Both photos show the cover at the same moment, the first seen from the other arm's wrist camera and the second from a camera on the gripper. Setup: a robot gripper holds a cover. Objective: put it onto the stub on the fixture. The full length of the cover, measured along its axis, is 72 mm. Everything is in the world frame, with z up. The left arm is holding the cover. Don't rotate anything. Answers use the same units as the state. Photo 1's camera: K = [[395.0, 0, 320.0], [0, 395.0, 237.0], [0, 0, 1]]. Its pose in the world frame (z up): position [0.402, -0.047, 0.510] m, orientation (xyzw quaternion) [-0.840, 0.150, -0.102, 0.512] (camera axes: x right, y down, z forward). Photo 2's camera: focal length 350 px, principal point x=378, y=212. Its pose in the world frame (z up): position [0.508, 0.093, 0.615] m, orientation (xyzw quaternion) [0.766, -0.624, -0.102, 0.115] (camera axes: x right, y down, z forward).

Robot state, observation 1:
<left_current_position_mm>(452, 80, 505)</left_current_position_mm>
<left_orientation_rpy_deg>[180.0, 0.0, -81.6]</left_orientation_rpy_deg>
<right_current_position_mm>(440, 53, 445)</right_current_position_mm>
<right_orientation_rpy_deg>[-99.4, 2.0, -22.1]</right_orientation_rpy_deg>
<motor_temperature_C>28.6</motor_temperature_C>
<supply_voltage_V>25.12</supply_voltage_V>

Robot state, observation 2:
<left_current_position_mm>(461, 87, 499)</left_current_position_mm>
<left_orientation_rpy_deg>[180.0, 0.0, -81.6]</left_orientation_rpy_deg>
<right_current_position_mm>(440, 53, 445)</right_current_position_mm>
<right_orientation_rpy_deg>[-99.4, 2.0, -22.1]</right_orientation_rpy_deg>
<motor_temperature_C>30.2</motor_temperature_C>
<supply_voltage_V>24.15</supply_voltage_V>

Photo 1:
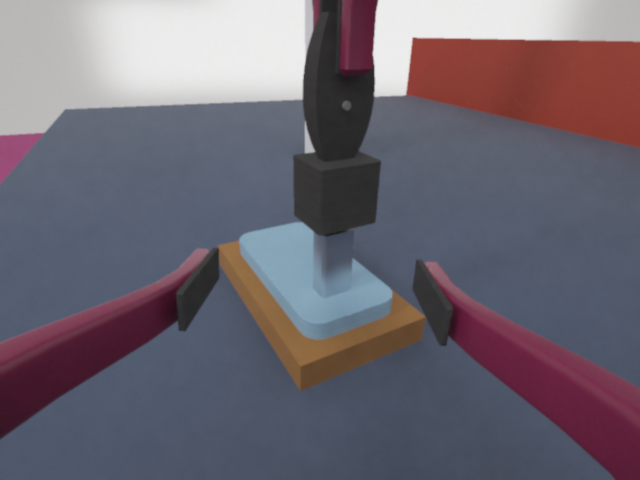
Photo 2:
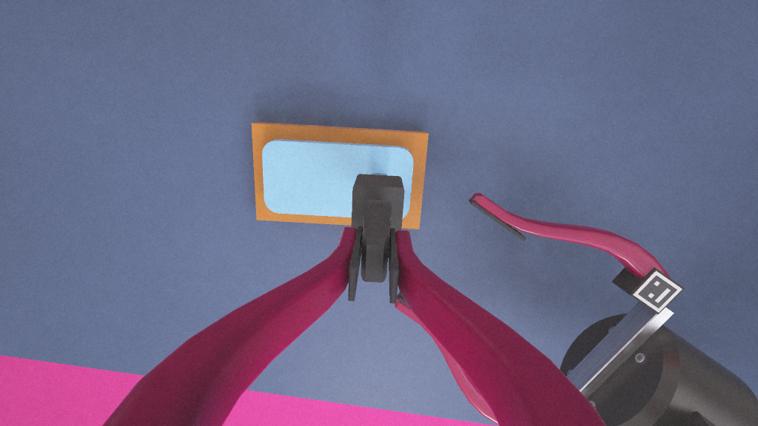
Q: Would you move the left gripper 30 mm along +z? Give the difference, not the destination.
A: (0, 0, 30)
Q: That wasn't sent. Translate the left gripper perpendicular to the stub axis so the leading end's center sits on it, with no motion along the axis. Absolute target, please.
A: (461, 87, 499)
